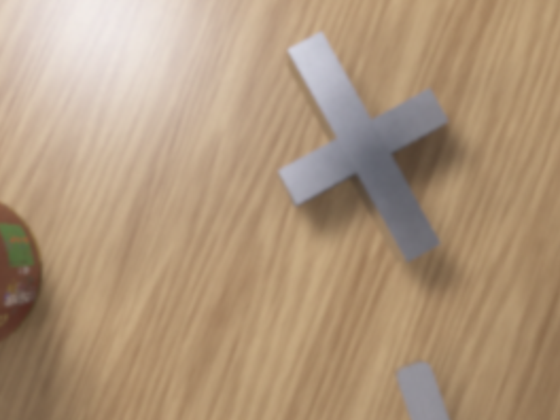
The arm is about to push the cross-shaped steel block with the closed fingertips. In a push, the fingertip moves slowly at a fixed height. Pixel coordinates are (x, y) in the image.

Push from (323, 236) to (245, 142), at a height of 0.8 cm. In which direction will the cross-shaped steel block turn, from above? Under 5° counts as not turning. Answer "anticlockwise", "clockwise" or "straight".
clockwise
